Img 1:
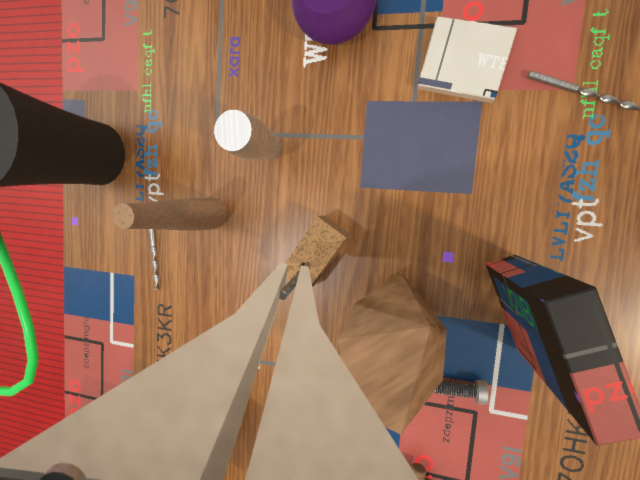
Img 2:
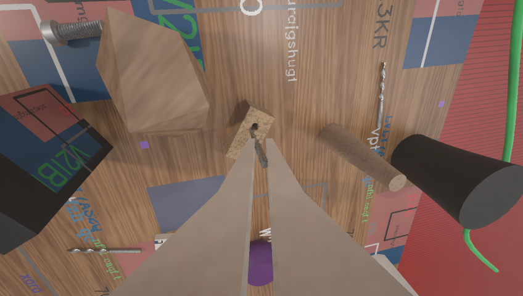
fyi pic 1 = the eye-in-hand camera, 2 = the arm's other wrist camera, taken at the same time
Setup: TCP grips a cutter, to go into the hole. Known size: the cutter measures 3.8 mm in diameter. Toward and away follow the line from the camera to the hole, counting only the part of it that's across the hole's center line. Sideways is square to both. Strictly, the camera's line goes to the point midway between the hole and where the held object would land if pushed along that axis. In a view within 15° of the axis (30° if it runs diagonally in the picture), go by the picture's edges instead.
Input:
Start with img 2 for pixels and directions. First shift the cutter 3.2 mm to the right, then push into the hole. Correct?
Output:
No. Tilt the cutter's back end 2.1 deg to the right and 5.1 deg further from the camera, pivoting on its leading end. Then make that move, and guide it straight in.
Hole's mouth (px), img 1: x=303, y=267
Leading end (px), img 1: x=308, y=264
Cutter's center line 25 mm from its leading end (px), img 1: x=298, y=276
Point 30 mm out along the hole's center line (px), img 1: x=286, y=277
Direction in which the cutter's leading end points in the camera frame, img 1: [0.16, -0.16, 0.97]
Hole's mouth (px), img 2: x=255, y=126
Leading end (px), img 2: x=251, y=129
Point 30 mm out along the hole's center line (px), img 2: x=265, y=144
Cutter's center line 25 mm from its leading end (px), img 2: x=256, y=142
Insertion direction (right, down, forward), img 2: [-0.22, -0.42, 0.88]
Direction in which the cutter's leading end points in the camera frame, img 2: [-0.15, -0.37, 0.92]
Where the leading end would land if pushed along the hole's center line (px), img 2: x=251, y=129
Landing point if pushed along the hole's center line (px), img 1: x=308, y=264
